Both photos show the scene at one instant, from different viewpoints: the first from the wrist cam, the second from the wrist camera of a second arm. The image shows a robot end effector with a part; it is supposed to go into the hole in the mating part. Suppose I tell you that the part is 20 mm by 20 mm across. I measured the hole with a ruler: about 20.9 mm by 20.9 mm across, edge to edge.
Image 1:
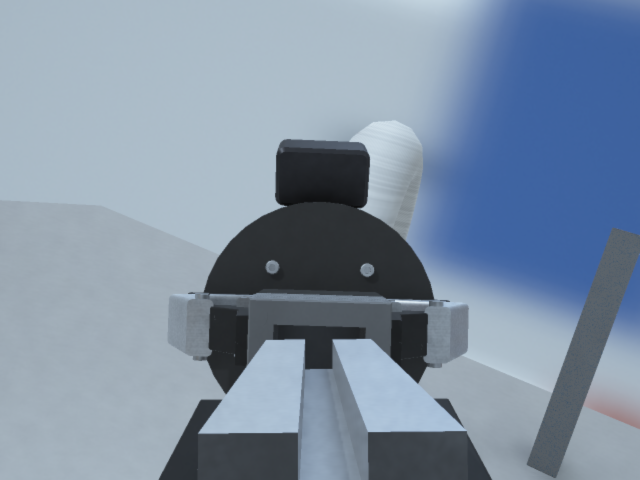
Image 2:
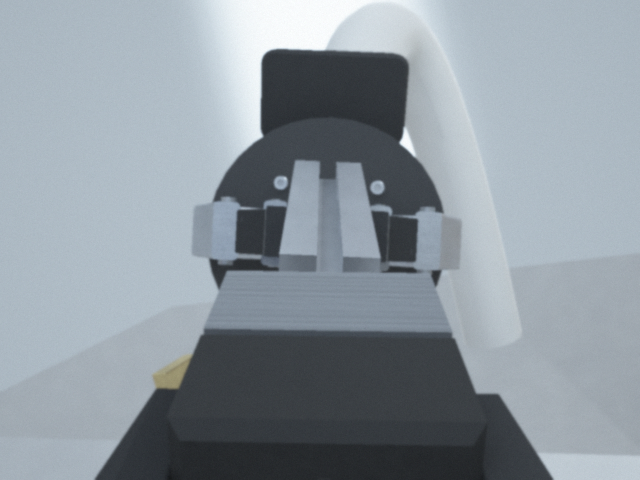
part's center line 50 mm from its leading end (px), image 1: [325, 469]
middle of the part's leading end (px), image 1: [318, 392]
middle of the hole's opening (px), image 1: [318, 372]
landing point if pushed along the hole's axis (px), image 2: [326, 358]
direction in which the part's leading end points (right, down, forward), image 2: [-0.01, 0.36, -0.93]
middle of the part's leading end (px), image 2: [327, 301]
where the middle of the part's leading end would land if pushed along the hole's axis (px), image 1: [318, 370]
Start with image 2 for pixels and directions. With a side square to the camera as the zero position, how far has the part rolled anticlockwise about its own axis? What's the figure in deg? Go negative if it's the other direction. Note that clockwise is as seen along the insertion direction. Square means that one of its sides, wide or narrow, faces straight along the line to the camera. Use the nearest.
3
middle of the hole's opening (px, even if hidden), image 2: [327, 360]
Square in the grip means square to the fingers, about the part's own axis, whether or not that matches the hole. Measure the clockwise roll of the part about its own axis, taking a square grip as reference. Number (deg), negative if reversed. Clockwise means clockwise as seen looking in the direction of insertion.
0
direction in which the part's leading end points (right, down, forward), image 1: [-0.02, 0.06, 1.00]
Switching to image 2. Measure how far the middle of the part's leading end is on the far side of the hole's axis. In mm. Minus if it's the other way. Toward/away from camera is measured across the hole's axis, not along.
-0.4
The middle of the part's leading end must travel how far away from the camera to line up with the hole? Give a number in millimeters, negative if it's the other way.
0.4
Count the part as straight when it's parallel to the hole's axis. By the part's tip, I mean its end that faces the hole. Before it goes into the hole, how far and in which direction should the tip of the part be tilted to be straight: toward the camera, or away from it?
2° toward the camera
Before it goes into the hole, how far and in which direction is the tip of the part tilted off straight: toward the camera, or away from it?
2° away from the camera
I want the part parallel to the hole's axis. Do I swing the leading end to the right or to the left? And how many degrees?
left, 1°
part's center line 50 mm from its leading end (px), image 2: [326, 220]
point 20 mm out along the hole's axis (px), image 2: [327, 310]
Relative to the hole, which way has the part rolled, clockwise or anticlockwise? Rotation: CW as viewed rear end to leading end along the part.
anticlockwise
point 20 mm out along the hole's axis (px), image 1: [318, 391]
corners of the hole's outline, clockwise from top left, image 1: [273, 324], [365, 327], [363, 420], [270, 417]
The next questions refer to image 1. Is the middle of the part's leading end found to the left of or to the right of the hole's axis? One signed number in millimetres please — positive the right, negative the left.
0.1
